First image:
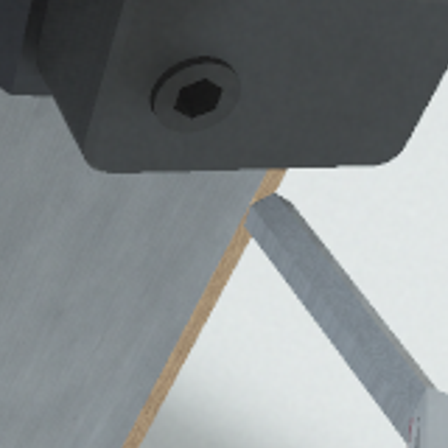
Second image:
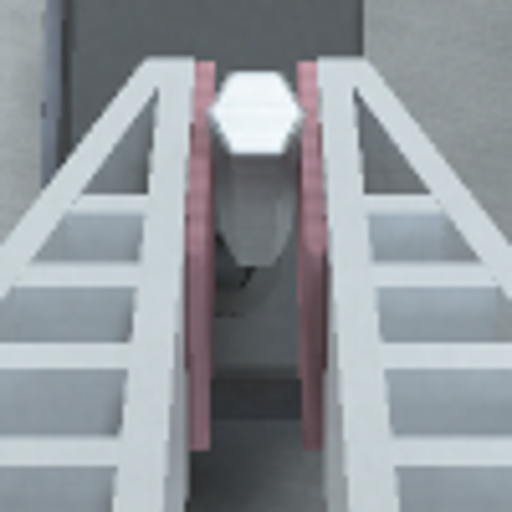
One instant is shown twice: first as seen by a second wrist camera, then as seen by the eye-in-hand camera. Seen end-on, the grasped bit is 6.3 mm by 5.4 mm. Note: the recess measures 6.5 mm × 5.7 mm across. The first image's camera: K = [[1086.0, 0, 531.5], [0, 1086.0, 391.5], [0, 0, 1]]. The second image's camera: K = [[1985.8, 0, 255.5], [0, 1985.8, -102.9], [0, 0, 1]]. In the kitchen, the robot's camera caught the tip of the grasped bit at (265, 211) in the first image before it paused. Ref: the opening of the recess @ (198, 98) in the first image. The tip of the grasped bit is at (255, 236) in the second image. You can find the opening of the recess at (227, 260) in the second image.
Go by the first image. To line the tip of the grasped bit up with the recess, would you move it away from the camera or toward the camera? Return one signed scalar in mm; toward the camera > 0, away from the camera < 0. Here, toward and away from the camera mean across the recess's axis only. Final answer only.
1.4
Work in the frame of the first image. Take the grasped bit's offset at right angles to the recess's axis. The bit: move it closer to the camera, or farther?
Closer
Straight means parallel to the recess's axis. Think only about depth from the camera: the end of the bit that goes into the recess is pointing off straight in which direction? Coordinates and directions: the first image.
Away from the camera
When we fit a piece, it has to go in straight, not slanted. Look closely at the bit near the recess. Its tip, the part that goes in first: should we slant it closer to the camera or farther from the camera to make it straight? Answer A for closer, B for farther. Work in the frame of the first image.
A
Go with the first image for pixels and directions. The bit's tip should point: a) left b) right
b
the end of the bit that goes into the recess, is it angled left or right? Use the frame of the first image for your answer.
left
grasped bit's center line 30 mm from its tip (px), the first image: (403, 391)
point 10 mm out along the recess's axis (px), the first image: (232, 156)
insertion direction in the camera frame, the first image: [-0.51, -0.79, 0.35]
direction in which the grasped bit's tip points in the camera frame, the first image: [-0.59, -0.71, 0.39]
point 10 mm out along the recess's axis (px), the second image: (237, 253)
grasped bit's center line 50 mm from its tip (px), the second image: (255, 146)
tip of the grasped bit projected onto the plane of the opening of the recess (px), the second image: (236, 250)
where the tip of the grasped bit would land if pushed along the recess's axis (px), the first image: (204, 104)
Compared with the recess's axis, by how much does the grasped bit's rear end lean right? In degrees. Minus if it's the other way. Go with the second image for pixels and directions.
-6.3
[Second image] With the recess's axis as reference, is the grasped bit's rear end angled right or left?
left
